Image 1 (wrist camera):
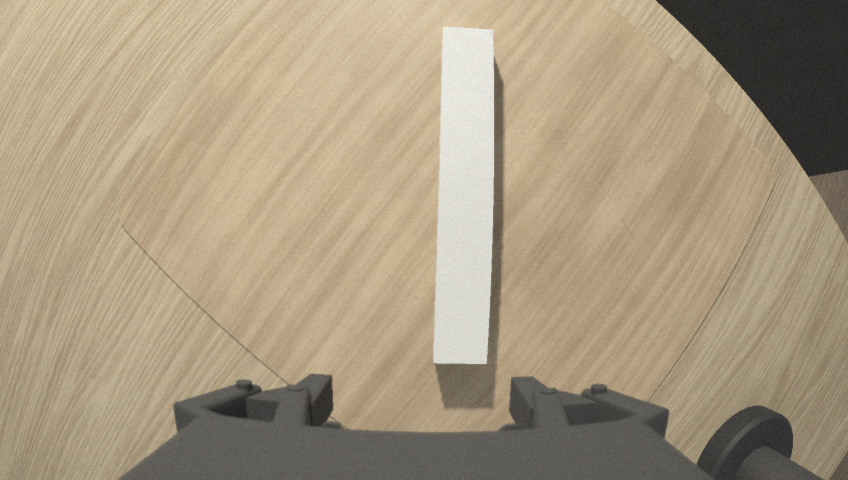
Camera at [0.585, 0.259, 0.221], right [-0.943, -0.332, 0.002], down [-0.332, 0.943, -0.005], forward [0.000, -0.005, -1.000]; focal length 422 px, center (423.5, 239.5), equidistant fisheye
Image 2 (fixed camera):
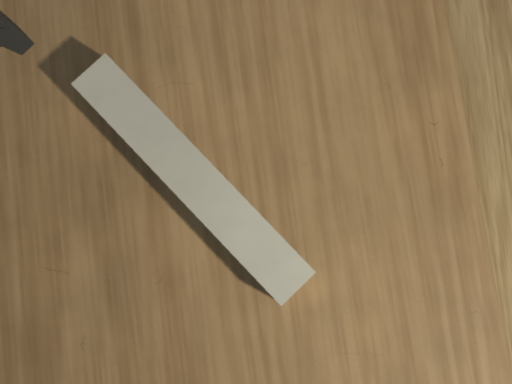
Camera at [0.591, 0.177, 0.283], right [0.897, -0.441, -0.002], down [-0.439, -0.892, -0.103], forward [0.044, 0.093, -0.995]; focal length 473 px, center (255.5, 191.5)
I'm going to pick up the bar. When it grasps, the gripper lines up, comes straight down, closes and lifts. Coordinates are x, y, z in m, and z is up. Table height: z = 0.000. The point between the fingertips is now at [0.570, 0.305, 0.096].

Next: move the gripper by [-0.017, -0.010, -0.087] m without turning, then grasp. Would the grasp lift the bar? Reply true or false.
true
